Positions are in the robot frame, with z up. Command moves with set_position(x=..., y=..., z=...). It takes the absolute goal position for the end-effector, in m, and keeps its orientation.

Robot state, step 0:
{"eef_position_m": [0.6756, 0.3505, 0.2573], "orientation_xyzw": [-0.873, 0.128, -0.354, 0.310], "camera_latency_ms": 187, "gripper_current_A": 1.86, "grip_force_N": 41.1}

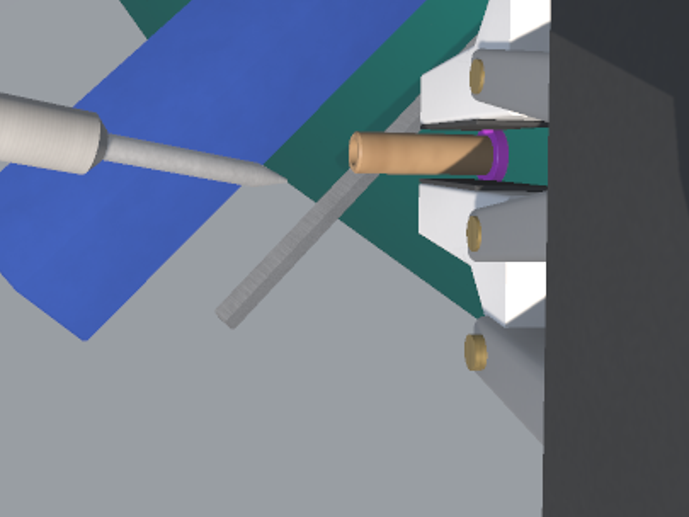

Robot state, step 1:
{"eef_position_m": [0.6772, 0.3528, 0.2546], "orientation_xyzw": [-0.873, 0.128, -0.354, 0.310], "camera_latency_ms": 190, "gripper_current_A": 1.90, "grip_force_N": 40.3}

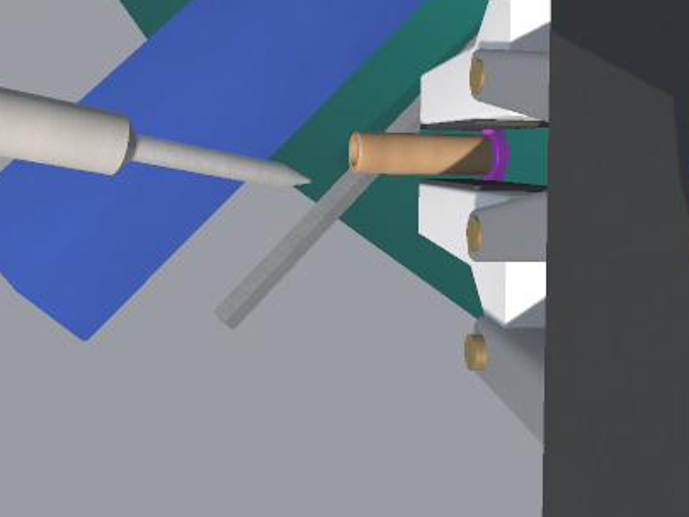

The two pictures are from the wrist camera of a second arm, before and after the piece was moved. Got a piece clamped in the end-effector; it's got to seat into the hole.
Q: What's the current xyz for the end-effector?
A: [0.6772, 0.3528, 0.2546]
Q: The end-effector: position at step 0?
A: [0.6756, 0.3505, 0.2573]
